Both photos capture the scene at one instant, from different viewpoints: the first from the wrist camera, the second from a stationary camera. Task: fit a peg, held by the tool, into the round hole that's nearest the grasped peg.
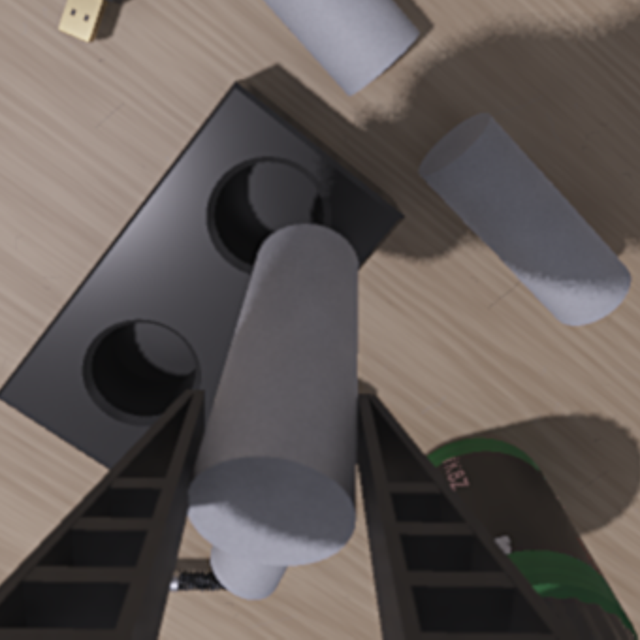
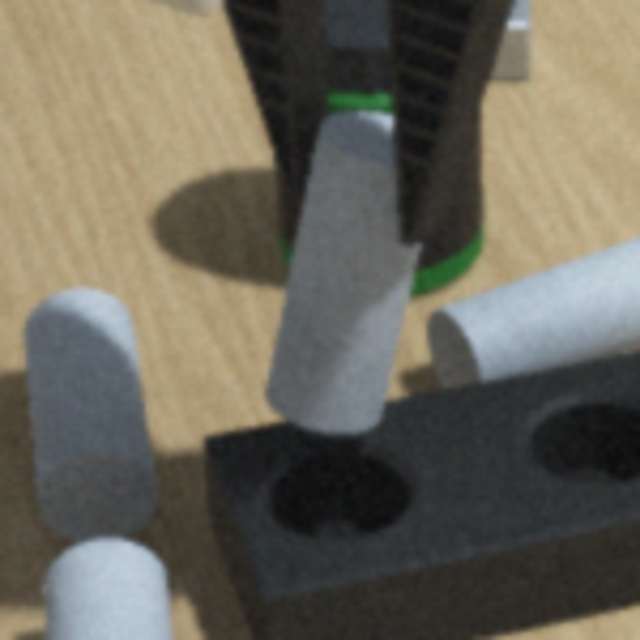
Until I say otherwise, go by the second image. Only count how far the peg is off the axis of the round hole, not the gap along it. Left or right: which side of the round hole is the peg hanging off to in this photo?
left
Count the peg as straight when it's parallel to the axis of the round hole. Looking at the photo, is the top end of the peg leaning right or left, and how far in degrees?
Right, 13.6°
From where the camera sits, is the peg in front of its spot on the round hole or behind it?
behind
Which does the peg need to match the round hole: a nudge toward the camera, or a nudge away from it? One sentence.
It needs a nudge toward the camera.
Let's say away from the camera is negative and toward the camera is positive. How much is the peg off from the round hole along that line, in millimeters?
-12.9 mm
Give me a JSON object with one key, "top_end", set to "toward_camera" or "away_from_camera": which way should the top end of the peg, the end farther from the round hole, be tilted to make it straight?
{"top_end": "toward_camera"}
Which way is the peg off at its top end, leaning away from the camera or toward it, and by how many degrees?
Away from the camera, 7.6°
